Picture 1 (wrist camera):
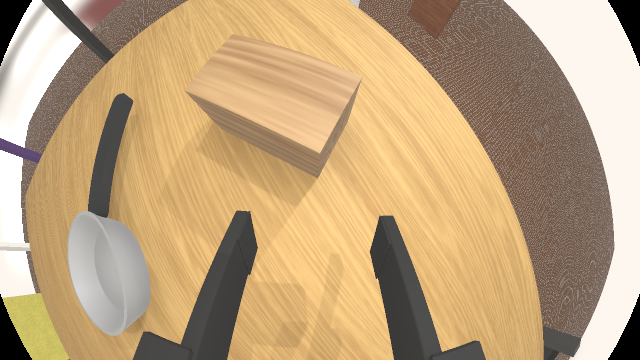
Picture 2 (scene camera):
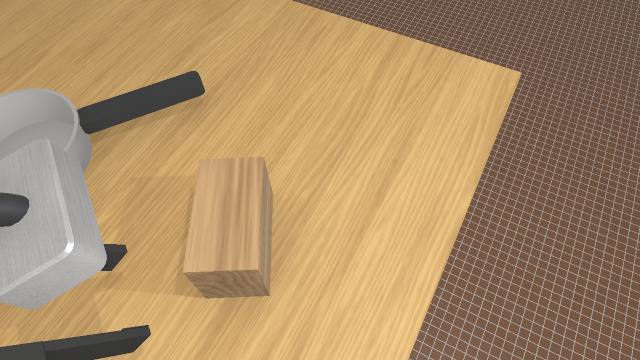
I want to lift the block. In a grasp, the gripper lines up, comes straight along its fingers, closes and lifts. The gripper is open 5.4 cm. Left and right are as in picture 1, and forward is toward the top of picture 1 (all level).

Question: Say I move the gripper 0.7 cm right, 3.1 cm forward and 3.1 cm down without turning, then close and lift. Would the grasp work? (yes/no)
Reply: no

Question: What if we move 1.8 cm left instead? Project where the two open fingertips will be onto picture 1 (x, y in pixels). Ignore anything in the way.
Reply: [217, 228] and [333, 235]

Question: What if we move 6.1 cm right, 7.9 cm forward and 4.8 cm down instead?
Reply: [360, 119] and [423, 125]

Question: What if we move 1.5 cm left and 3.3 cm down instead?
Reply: [246, 226] and [334, 231]

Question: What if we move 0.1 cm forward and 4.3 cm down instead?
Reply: [272, 226] and [355, 228]

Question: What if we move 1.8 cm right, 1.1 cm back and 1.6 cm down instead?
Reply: [297, 251] and [397, 251]

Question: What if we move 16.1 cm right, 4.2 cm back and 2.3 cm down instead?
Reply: [495, 272] and [530, 260]

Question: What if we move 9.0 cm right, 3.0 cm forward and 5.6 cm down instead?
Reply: [398, 185] and [454, 187]
